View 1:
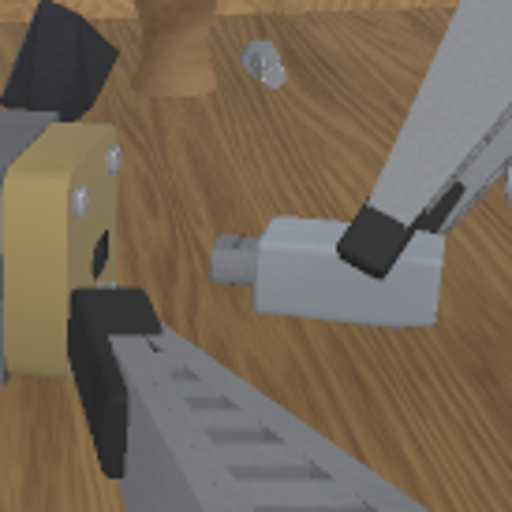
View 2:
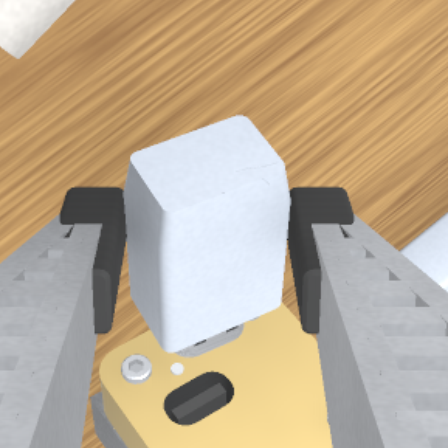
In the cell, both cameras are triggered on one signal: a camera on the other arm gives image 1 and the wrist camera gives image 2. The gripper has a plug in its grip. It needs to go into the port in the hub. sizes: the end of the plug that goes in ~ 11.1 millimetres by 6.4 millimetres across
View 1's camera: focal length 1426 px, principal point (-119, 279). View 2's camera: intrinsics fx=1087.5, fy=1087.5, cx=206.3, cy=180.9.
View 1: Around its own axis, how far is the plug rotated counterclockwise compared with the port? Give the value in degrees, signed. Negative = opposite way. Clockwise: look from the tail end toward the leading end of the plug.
-6

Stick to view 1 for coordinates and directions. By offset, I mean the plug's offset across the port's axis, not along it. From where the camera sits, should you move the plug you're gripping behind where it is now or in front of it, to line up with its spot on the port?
Behind

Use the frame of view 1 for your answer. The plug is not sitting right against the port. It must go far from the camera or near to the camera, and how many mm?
Far from the camera, by 0.7 mm.

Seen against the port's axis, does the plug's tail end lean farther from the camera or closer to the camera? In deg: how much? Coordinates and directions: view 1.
Closer, 1°

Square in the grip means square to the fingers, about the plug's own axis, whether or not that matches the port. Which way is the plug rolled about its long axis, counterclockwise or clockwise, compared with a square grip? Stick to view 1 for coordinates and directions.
Counterclockwise
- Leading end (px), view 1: (216, 258)
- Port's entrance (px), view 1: (100, 255)
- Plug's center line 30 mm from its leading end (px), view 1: (413, 277)
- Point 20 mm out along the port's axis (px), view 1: (222, 267)
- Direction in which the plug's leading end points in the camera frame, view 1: [-0.92, -0.11, 0.38]
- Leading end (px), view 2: (205, 332)
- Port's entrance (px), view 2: (199, 398)
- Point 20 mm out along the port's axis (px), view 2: (198, 320)
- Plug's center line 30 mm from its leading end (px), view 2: (207, 184)
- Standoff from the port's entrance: 19.0 mm
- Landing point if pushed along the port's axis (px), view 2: (205, 405)
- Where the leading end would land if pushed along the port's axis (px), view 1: (100, 246)
